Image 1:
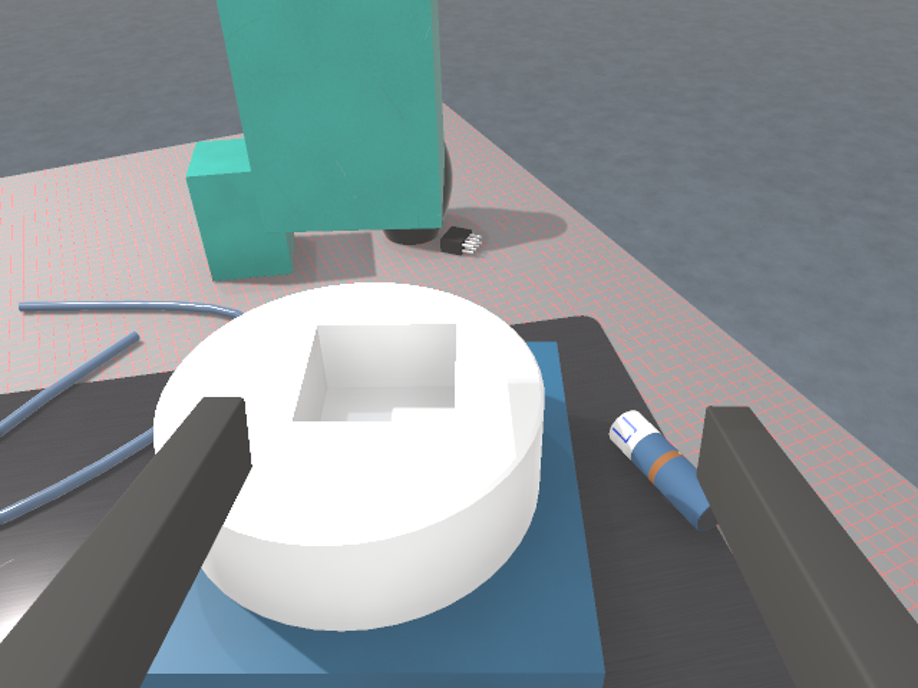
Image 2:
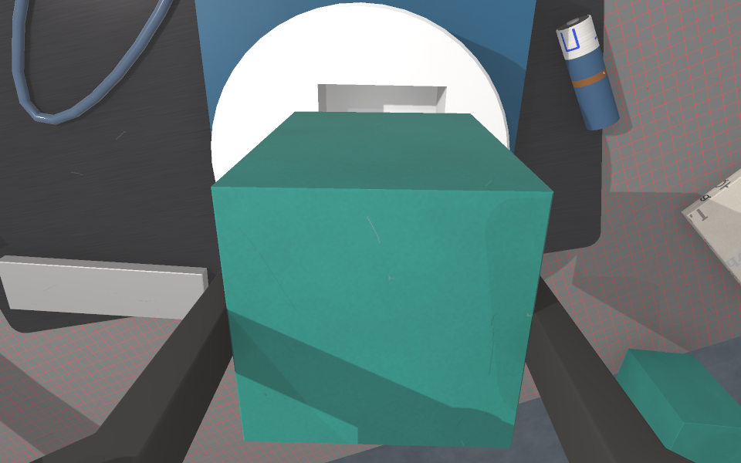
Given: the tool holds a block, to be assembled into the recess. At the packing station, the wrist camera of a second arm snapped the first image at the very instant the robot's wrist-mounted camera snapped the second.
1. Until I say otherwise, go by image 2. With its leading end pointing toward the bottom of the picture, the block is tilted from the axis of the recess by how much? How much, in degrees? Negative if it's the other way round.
+2
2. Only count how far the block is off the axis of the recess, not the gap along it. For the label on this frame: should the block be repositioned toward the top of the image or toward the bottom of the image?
Bottom
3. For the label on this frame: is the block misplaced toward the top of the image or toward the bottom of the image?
Top
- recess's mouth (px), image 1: [380, 369]
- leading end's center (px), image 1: [361, 192]
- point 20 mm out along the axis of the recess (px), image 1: [375, 330]
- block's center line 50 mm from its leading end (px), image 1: [344, 45]
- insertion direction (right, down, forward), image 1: [0.02, 0.79, 0.61]
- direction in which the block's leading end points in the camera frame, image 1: [0.03, 0.81, 0.59]
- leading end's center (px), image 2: [380, 195]
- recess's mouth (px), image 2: [380, 148]
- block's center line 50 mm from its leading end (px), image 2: [379, 257]
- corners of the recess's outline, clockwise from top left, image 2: [317, 83], [446, 86], [437, 207], [321, 204]
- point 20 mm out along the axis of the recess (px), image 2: [380, 159]
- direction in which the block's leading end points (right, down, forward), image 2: [0.03, -0.39, 0.92]
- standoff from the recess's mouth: 78.2 mm
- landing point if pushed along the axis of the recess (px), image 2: [380, 141]
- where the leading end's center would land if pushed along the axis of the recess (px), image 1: [380, 363]
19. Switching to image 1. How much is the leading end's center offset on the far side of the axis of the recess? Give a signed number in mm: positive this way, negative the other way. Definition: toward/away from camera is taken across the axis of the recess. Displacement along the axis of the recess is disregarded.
+3.4
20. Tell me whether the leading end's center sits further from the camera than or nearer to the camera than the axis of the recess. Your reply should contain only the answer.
further
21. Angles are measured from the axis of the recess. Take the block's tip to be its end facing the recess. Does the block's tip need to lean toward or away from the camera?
It needs to lean away from the camera.
